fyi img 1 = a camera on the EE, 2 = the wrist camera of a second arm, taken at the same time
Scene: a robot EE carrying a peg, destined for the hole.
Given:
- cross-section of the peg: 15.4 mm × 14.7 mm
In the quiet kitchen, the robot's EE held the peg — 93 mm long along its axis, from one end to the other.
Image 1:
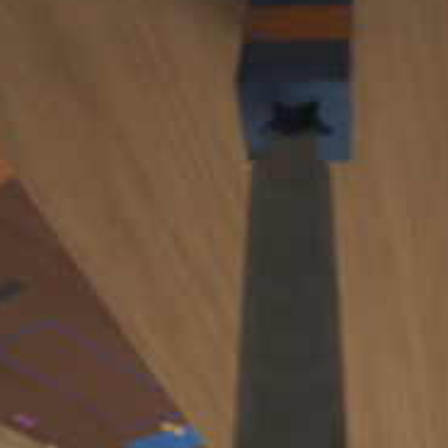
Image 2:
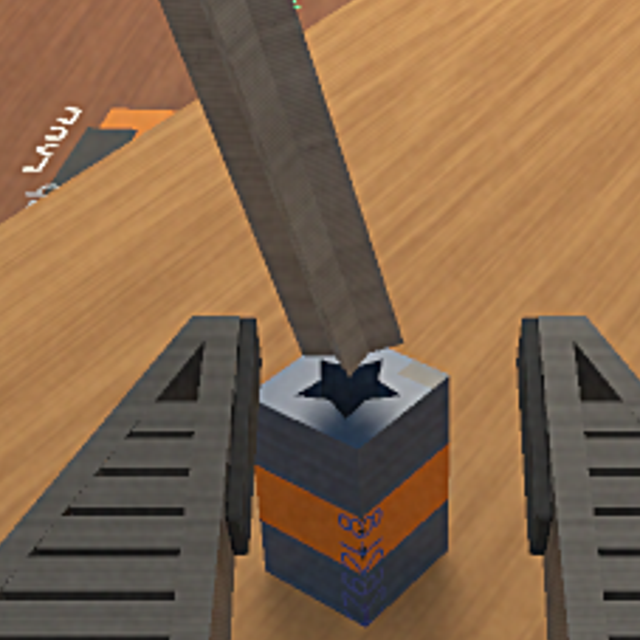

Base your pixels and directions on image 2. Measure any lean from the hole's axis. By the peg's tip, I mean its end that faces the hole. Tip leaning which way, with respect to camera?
Away from the camera.
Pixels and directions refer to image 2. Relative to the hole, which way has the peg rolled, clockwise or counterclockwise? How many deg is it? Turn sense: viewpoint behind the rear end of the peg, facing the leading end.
4° clockwise
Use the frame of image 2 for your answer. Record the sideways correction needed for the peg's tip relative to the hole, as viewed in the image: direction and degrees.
Left, 13°
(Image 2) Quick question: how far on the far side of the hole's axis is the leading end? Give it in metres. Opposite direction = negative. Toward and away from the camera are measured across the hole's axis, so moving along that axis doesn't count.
0.0005
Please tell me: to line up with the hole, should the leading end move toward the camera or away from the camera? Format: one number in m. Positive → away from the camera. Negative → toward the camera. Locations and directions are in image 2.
-0.0005
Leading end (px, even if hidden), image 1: (290, 155)
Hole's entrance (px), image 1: (295, 123)
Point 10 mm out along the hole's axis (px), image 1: (292, 159)
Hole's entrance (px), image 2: (348, 385)
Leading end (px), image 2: (355, 339)
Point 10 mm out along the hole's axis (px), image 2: (346, 330)
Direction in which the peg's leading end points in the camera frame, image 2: [0.24, 0.66, 0.71]
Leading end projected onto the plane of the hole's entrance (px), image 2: (357, 382)
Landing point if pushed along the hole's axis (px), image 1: (293, 128)
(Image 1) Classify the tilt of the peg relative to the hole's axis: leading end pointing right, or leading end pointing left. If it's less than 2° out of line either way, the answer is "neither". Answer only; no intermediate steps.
Left
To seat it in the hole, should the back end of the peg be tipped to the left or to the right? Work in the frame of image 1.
left
